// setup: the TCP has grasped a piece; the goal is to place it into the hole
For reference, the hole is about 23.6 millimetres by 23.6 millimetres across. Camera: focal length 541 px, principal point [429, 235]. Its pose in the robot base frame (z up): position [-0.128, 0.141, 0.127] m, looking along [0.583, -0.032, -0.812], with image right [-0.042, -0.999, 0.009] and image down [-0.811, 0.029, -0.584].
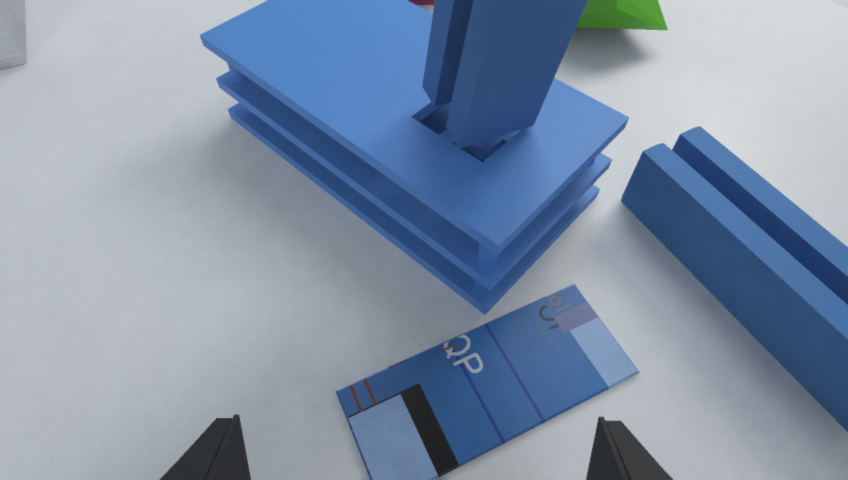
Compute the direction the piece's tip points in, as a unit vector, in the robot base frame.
[0.11, 0.10, -0.99]
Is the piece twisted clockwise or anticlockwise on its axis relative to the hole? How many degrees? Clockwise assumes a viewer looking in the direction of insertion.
22° clockwise
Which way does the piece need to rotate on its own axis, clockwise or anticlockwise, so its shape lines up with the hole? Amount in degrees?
22° anticlockwise
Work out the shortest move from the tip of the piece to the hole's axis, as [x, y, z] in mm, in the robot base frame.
[-0.1, 0.1, 0.0]
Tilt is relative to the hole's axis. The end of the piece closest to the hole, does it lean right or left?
It leans left.
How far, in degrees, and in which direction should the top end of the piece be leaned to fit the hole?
7° to the left
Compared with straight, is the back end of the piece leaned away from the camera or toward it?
Toward the camera
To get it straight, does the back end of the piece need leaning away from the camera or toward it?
Away from the camera
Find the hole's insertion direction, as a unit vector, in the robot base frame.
[0.00, 0.00, -1.00]
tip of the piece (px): [476, 108]
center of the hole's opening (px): [475, 115]
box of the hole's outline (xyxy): [412, 77, 539, 157]
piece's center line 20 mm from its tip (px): [494, 46]
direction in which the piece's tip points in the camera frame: [-0.12, 0.49, 0.87]
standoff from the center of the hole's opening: 2.1 mm
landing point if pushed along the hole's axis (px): [475, 114]
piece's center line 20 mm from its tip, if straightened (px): [483, 39]
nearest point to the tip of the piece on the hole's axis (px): [476, 109]
